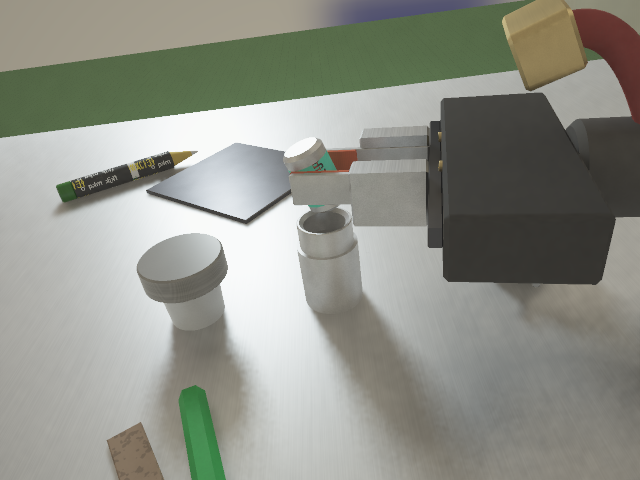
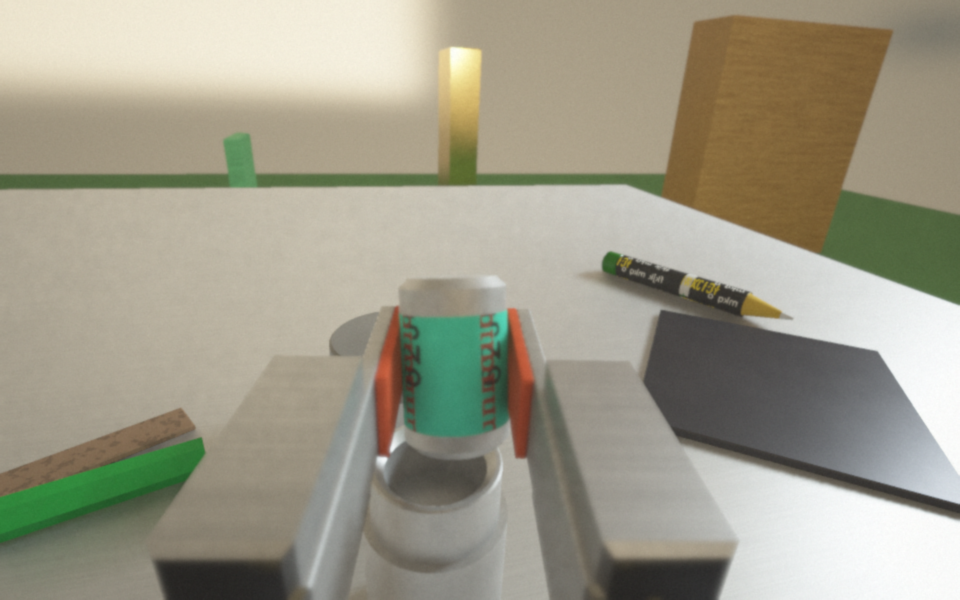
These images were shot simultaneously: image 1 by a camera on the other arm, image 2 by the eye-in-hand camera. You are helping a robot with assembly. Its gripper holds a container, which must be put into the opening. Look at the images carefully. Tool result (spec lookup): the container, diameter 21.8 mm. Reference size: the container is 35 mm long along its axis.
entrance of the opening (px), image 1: [323, 219]
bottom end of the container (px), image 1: [330, 202]
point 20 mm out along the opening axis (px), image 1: [319, 186]
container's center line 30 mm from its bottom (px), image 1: [304, 155]
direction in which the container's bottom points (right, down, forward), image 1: [0.43, 0.76, 0.49]
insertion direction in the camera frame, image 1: [0.12, 0.83, 0.54]
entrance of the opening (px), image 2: [435, 459]
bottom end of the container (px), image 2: [457, 442]
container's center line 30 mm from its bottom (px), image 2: [452, 299]
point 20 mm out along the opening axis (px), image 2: [436, 382]
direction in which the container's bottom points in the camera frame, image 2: [0.03, 1.00, 0.09]
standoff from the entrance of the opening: 7.6 mm
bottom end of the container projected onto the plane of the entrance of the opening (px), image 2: [457, 470]
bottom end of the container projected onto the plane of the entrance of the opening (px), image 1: [331, 215]

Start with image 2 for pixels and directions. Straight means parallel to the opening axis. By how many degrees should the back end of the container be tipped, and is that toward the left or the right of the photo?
2.9°, toward the right.

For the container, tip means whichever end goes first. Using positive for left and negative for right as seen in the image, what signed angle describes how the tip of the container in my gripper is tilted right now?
-2.9°

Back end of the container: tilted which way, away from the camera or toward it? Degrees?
Away from the camera, 18.5°

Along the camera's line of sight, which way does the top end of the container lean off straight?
Away from the camera

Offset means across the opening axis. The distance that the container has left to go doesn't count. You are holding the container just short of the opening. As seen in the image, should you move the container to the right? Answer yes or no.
No

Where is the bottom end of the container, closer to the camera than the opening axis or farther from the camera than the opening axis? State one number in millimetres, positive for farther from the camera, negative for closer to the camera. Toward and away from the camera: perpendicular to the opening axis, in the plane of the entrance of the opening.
-3.5

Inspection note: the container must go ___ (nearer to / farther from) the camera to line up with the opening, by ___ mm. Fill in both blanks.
Farther from, 3.5 mm

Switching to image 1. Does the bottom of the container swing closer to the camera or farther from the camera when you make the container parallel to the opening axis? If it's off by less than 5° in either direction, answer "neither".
neither
